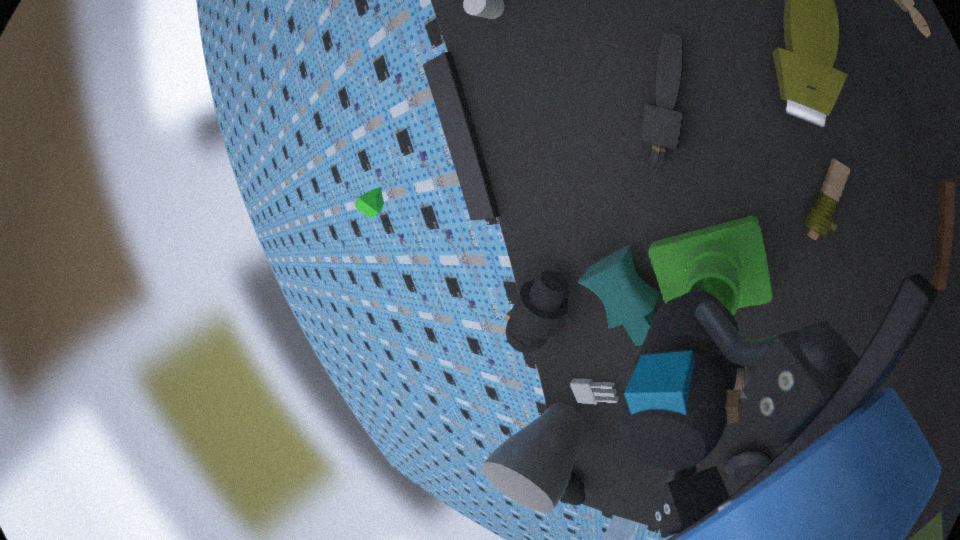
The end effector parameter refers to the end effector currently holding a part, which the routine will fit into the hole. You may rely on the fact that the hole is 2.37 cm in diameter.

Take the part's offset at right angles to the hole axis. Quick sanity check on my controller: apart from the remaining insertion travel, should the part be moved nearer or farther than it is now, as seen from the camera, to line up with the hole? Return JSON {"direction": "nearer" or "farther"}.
{"direction": "farther"}
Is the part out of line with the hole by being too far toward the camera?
Yes
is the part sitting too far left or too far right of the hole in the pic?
too far left
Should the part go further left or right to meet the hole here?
right
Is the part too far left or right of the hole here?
left
